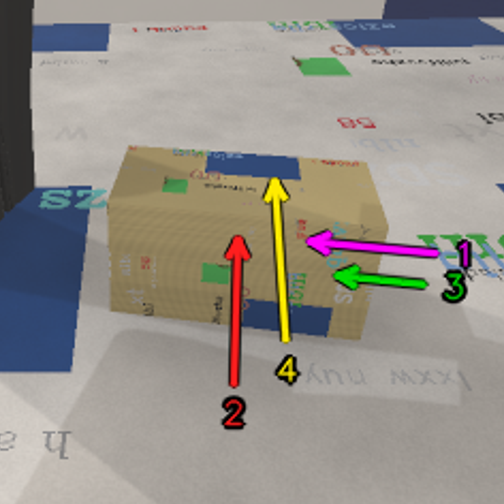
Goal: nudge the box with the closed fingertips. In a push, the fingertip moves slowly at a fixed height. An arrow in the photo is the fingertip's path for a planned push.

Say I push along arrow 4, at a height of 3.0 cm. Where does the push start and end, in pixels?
From [285, 339] to [274, 181]

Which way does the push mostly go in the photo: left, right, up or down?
up

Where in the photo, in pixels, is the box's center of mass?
[237, 237]

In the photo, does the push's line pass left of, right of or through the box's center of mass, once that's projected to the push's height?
Right of it

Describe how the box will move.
It slides, and turns counterclockwise by about 40° (seen from above).
